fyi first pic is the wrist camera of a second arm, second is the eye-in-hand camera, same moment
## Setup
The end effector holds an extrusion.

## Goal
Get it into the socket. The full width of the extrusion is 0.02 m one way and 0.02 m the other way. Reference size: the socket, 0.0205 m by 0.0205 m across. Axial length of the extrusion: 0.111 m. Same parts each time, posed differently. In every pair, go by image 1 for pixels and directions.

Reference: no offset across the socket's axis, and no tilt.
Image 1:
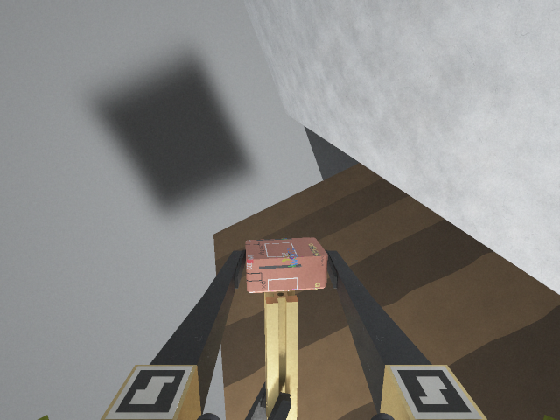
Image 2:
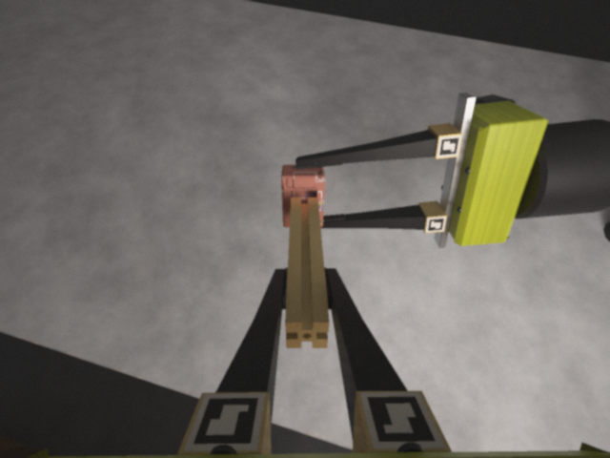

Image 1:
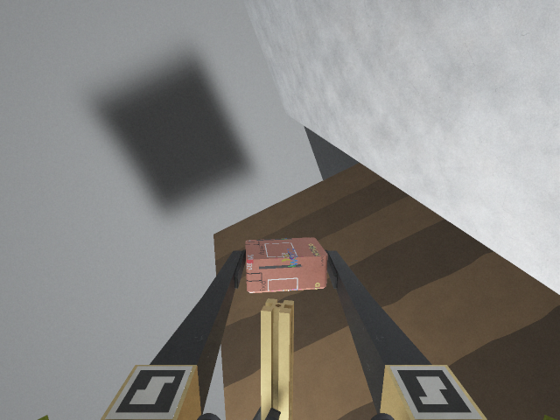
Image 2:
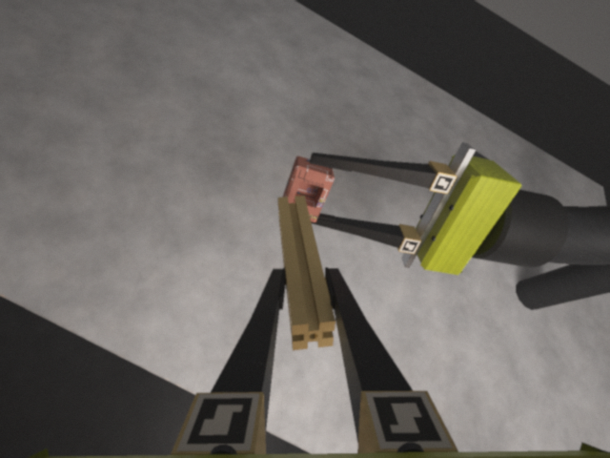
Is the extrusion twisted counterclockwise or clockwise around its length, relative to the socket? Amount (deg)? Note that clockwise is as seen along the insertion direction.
counterclockwise, 18°

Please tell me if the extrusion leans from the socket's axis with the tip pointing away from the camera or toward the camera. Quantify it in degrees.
away, 7°

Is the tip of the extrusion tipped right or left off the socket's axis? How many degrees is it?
right, 1°

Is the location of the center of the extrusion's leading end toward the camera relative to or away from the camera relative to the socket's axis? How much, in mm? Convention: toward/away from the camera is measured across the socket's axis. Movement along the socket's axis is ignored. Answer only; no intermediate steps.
away, 14.2 mm

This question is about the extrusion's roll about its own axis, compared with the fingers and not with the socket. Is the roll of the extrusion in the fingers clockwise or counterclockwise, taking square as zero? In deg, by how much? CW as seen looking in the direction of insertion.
0°
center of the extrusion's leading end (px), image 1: [278, 305]
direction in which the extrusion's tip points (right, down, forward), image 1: [0.01, -0.99, -0.12]
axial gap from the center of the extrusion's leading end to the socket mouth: 27.2 mm

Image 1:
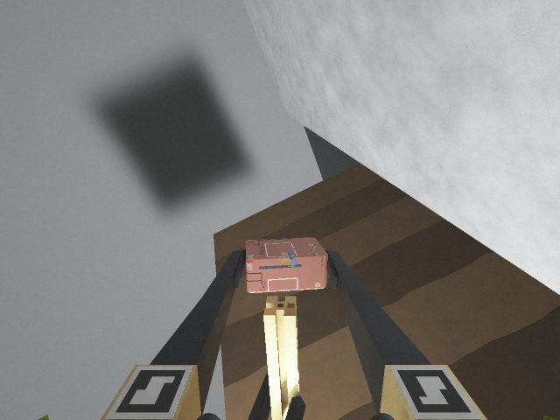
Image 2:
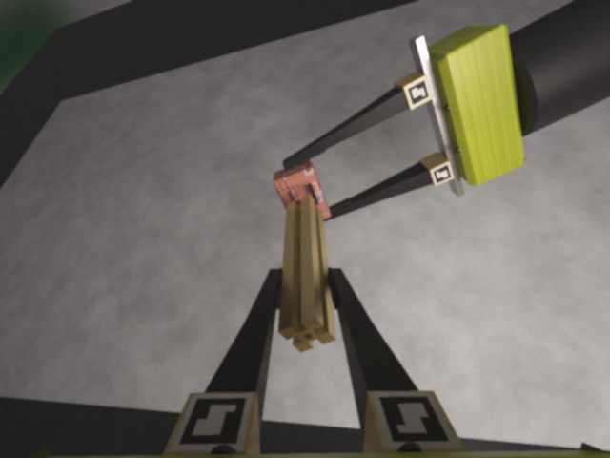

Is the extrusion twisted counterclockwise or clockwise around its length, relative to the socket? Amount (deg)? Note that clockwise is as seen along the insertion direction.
counterclockwise, 11°

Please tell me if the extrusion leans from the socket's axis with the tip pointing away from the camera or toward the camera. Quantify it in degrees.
toward, 5°

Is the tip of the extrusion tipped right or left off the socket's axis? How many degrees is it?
left, 3°

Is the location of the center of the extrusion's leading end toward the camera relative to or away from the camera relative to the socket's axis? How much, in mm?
away, 0.2 mm

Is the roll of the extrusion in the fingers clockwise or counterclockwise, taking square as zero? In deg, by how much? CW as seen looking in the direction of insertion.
counterclockwise, 32°
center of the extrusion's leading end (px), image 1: [280, 305]
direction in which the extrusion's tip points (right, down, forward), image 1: [-0.05, -0.95, -0.31]
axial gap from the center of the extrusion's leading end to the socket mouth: 18.3 mm

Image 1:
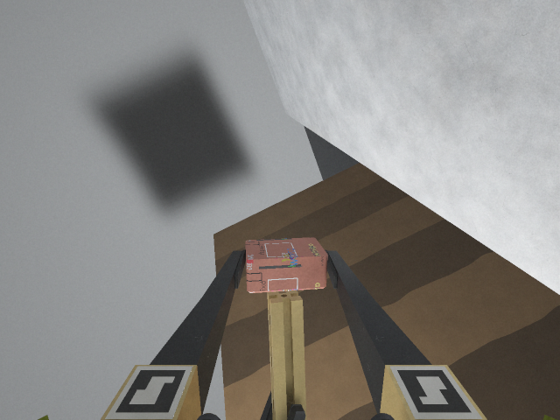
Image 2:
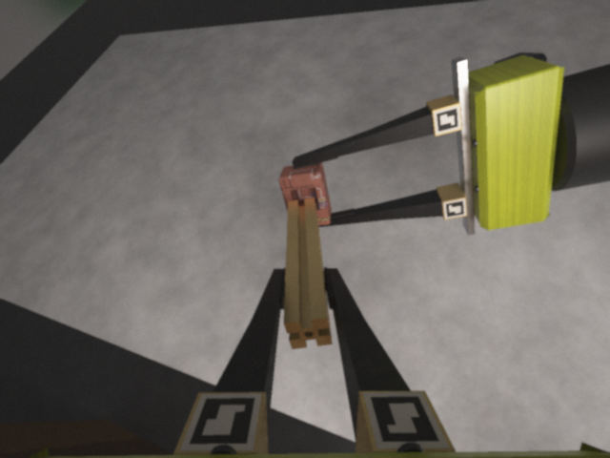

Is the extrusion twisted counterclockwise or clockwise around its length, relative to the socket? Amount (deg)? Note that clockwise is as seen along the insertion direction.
clockwise, 2°

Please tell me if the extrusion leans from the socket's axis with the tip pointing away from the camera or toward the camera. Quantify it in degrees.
away, 9°

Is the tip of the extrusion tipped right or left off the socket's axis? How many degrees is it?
left, 2°

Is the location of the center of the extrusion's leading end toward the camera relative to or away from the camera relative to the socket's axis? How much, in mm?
away, 0.9 mm

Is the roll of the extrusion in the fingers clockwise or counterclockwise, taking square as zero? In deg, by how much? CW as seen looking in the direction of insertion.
counterclockwise, 10°
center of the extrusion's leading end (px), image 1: [284, 295]
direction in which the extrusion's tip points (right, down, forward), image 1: [-0.04, -1.00, -0.08]
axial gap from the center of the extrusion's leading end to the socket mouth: 11.6 mm
